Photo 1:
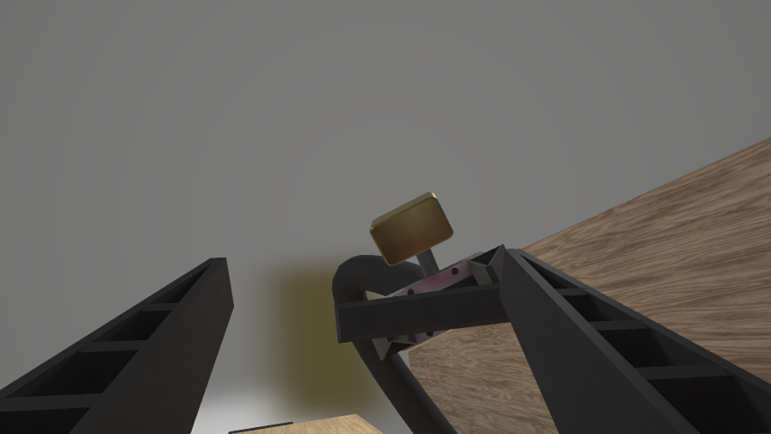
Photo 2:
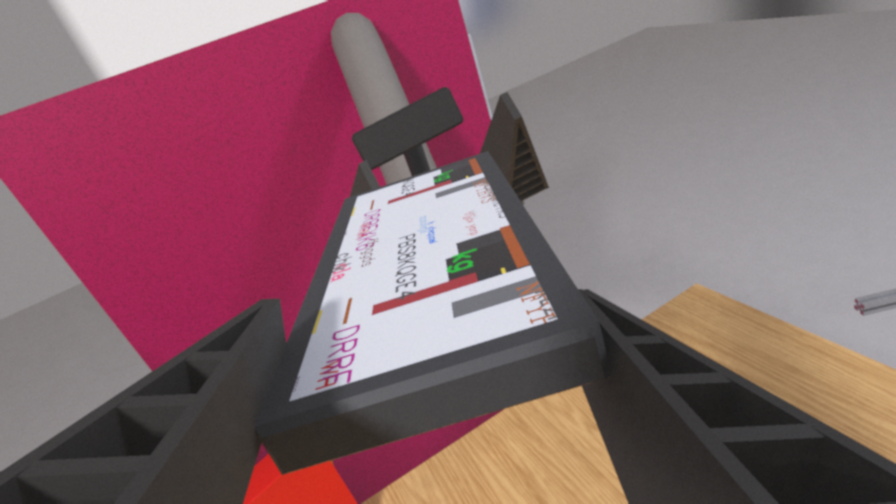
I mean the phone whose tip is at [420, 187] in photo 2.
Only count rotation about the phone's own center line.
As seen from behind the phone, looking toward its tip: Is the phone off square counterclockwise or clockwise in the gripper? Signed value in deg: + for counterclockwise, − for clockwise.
+18
